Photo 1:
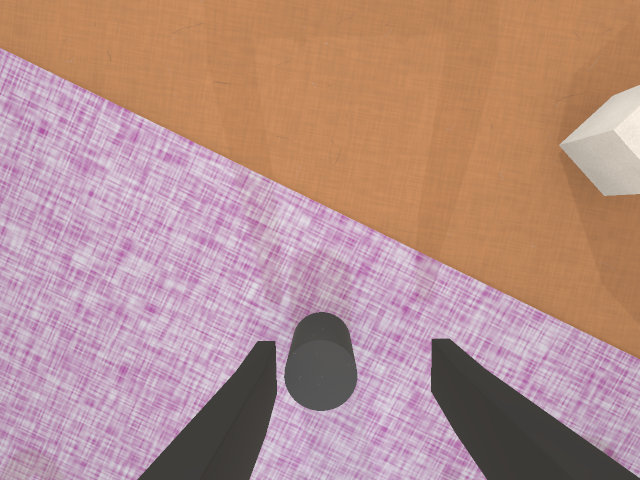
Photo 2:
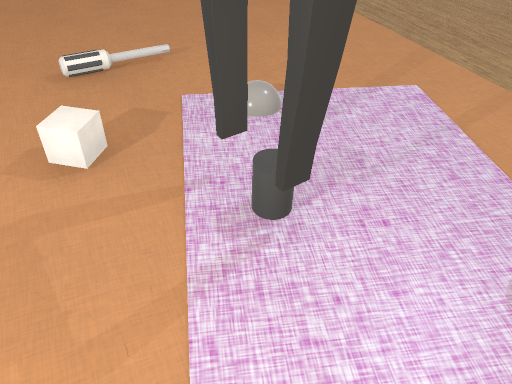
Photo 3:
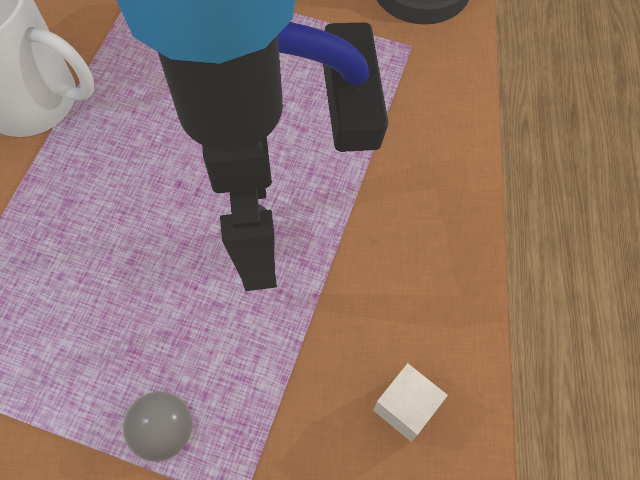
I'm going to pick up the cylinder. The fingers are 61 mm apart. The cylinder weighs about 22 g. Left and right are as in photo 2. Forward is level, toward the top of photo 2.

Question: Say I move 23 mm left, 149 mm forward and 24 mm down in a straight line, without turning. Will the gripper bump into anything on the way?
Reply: Yes
